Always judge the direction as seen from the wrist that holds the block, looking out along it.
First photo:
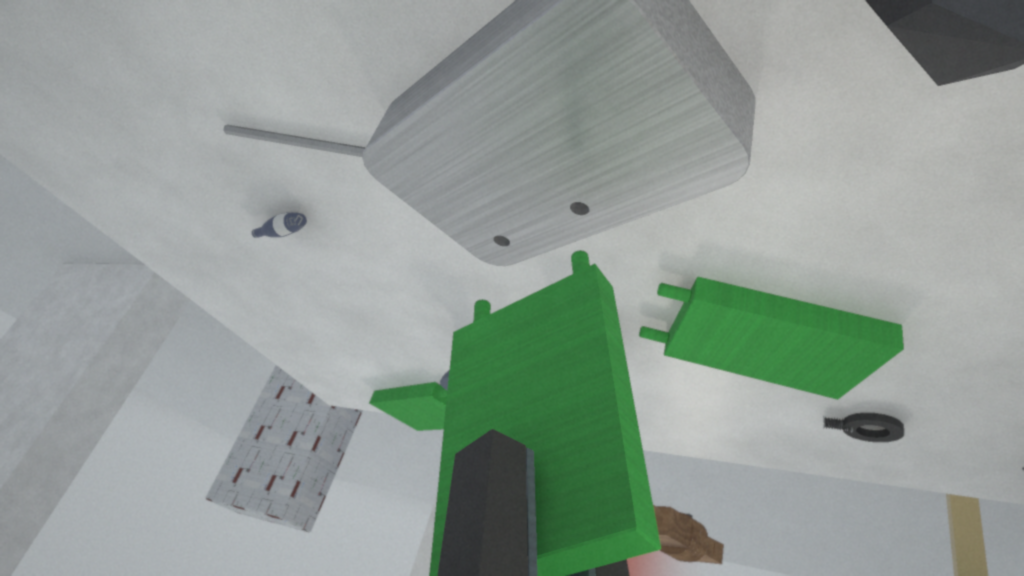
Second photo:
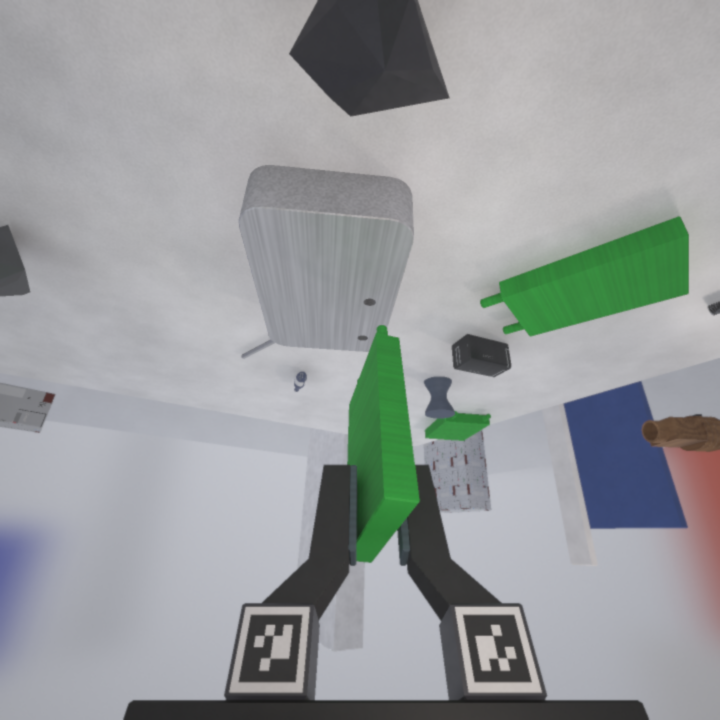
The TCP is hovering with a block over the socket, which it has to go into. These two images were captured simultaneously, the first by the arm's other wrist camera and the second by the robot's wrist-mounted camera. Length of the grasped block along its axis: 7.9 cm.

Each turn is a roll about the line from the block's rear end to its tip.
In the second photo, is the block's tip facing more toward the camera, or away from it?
away

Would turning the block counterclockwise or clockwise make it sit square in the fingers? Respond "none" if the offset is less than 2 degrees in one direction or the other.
counterclockwise
